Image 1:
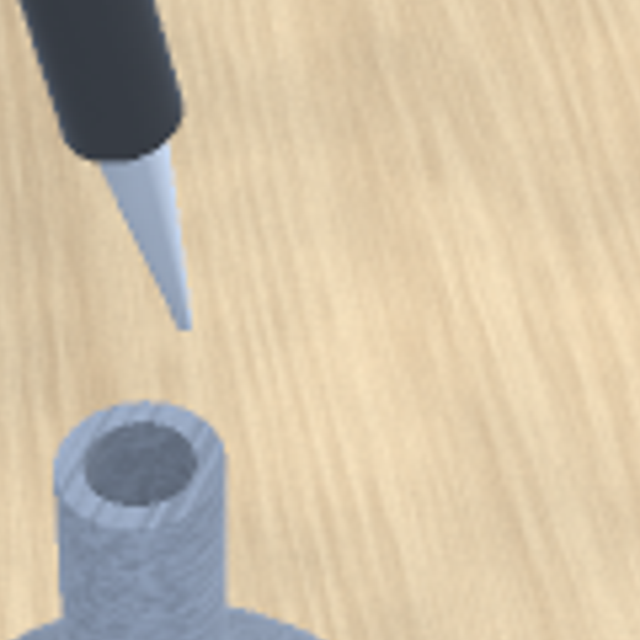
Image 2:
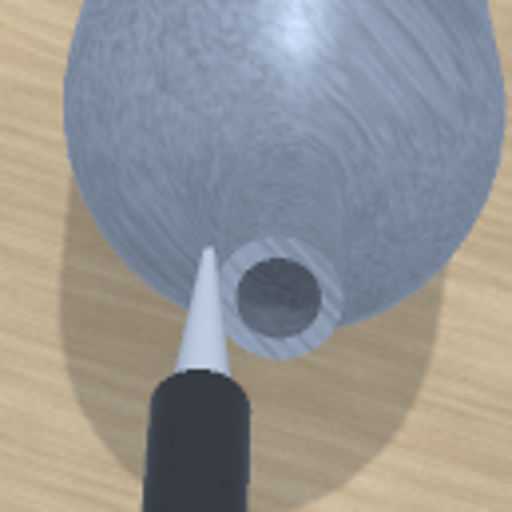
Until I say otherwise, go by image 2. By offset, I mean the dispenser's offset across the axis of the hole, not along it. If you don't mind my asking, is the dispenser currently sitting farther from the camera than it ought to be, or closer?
closer
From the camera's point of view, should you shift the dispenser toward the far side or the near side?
The far side
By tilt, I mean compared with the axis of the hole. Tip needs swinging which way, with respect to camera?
Away from the camera.
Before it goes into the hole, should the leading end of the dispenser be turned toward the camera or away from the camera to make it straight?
away
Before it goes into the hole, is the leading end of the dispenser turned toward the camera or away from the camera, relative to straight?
toward
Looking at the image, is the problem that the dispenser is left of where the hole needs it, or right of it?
It's left of it.
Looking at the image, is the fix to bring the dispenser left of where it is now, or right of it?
The fix is to bring it right.
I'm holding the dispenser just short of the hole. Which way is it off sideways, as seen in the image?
Left.
